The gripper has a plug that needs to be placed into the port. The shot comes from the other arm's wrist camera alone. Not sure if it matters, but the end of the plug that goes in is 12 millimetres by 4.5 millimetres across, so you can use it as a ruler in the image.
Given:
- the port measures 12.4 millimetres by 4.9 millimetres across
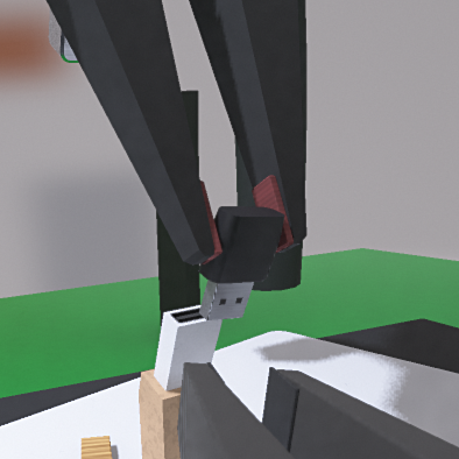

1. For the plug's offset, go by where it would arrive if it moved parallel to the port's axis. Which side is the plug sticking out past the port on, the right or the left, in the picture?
right
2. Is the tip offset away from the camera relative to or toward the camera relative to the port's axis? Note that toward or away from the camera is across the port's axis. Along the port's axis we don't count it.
toward
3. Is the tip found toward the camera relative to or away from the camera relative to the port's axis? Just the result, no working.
toward
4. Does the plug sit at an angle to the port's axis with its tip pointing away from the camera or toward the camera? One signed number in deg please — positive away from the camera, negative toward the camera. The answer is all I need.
-5
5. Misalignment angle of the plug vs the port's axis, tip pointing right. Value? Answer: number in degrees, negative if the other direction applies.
-3
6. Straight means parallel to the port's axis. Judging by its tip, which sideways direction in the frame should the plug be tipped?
Right
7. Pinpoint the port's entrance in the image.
(193, 314)
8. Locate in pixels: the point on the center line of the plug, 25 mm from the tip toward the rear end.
(247, 228)
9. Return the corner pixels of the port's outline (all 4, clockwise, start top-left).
(170, 314), (206, 306), (216, 315), (179, 323)
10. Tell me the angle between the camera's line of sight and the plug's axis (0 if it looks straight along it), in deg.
65 degrees
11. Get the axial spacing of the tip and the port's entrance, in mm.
2.4 mm
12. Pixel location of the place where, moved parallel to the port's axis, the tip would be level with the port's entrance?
(218, 322)
